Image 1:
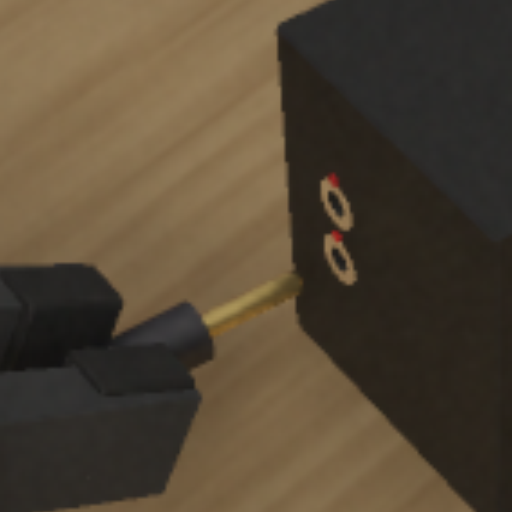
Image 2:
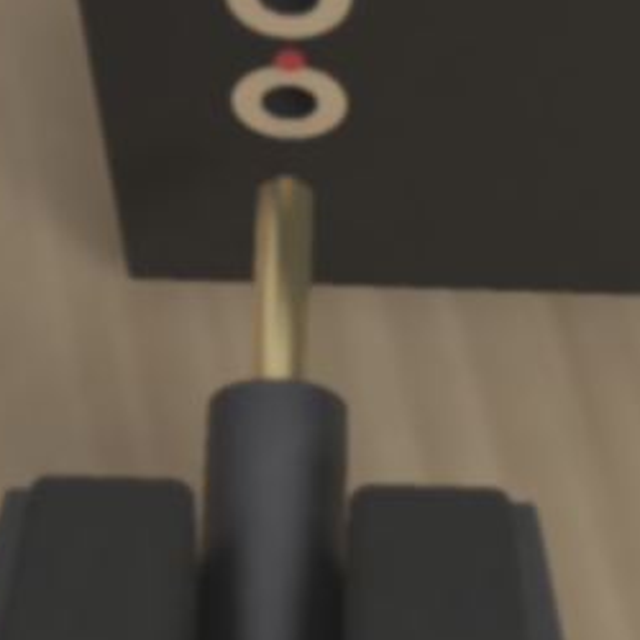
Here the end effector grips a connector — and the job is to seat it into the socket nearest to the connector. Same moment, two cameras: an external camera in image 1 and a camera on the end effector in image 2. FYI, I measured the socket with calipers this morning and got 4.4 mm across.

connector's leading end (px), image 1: (297, 280)
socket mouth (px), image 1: (339, 259)
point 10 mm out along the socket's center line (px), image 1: (284, 287)
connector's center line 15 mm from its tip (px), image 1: (214, 322)
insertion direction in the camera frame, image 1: [0.83, -0.42, 0.35]
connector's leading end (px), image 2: (285, 188)
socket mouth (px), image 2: (289, 102)
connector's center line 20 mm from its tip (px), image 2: (277, 436)
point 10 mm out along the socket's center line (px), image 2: (285, 217)
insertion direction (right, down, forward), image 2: [0.01, -0.94, 0.35]
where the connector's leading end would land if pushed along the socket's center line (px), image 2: (288, 102)
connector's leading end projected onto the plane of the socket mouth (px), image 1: (339, 259)
